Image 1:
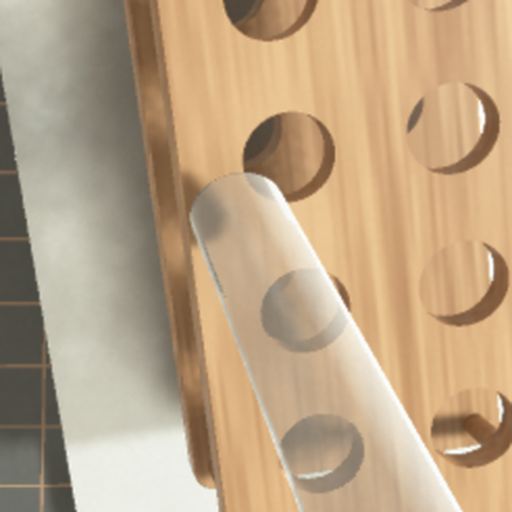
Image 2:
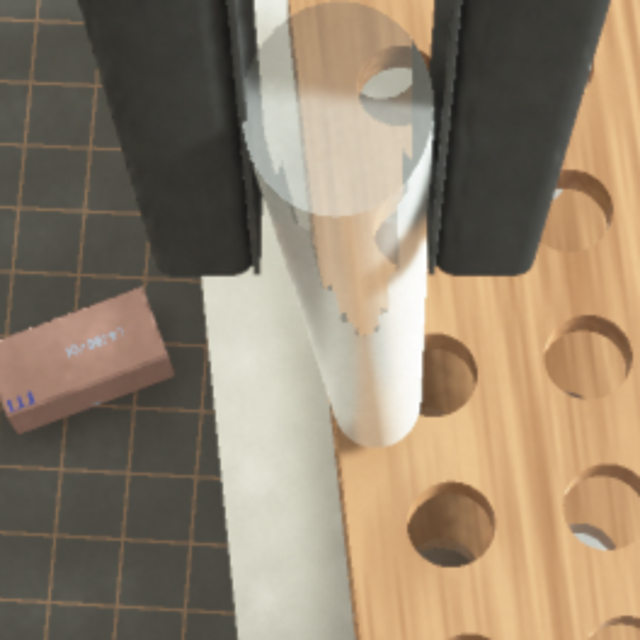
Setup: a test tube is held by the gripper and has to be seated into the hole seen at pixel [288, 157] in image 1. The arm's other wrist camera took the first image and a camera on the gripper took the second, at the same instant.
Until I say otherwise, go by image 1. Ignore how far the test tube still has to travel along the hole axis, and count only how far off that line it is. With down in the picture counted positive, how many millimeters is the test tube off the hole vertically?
8 mm
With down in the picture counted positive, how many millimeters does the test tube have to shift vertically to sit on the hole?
-8 mm
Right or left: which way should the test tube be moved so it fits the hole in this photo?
right
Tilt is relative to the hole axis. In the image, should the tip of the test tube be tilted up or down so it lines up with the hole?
down
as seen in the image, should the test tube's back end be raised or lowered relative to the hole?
it should be raised.
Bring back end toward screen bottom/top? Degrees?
Toward screen top, 16°
